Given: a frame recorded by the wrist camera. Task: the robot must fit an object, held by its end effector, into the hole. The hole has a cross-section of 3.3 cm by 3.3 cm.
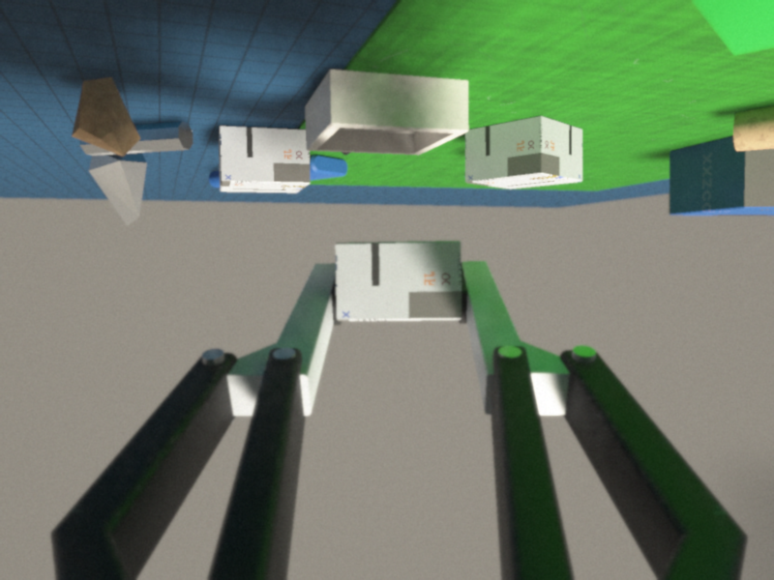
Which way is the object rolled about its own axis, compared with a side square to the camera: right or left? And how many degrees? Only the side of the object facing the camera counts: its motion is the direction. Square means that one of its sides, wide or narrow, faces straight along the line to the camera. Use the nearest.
1 degree left
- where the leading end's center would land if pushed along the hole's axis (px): [397, 134]
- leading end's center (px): [399, 242]
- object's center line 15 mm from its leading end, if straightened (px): [399, 295]
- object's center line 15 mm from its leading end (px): [399, 295]
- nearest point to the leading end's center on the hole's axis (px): [383, 243]
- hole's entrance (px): [381, 142]
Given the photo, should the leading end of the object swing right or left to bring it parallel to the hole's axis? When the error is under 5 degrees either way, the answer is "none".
none
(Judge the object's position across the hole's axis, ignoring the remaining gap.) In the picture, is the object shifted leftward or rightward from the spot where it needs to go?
It's shifted rightward.
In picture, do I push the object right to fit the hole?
No
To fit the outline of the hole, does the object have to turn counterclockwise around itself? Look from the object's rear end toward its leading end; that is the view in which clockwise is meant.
no
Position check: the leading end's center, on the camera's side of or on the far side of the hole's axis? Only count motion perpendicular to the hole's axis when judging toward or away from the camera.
camera's side
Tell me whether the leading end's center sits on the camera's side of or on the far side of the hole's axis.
camera's side
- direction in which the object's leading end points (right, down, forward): [-0.02, -1.00, -0.06]
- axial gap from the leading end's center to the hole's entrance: 31 mm
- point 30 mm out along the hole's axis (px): [383, 242]
